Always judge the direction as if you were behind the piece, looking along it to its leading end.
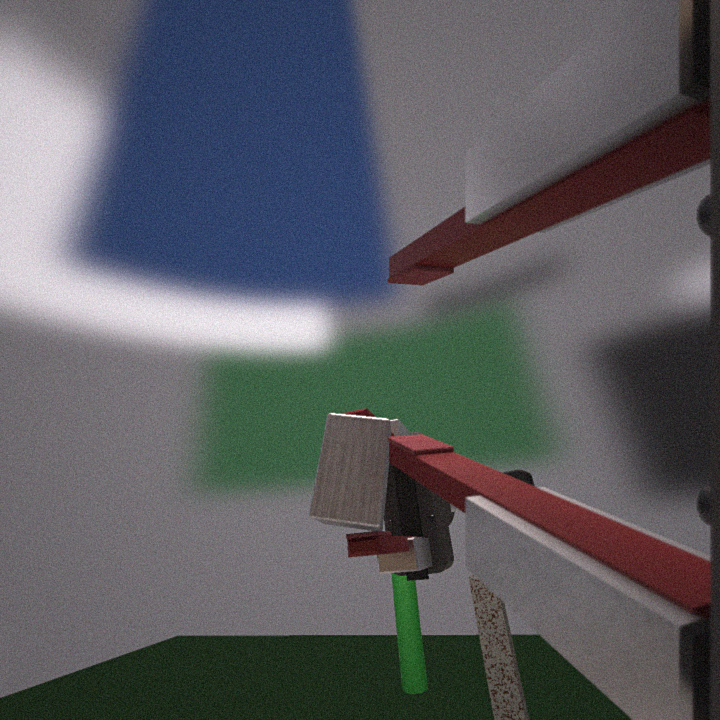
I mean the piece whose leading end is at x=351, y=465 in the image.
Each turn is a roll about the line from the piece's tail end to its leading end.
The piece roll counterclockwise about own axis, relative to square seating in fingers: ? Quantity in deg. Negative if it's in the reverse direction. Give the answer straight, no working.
12.3
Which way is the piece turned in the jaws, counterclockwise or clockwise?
Counterclockwise
